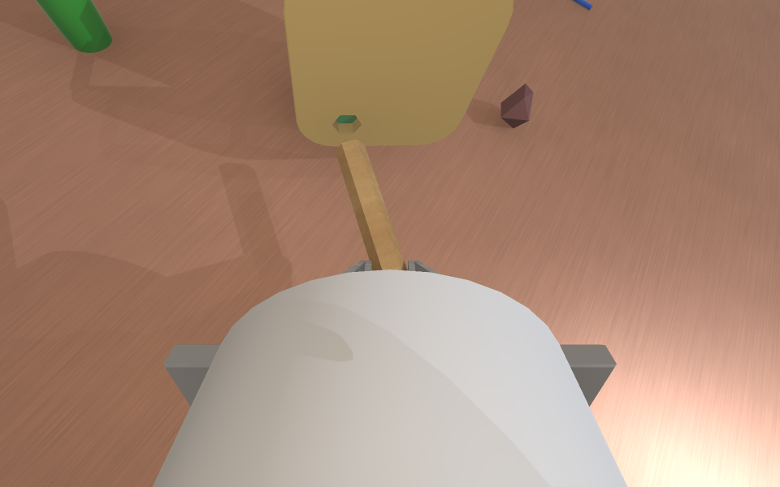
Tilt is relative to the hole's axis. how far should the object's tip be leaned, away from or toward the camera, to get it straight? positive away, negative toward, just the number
+5°

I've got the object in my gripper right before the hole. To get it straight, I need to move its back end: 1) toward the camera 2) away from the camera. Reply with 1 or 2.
1

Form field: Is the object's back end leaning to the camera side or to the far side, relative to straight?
The back end leans 5° to the far side.

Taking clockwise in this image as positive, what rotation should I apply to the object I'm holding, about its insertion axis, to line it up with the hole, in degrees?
+9°

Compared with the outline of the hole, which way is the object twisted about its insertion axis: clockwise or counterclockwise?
It's twisted counterclockwise.

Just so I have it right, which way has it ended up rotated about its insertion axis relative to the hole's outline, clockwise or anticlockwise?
Anticlockwise

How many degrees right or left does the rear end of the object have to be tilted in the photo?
10° left.

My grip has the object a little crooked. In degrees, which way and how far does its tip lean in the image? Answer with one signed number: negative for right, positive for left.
10°

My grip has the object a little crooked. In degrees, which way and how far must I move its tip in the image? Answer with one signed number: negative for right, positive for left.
-10°
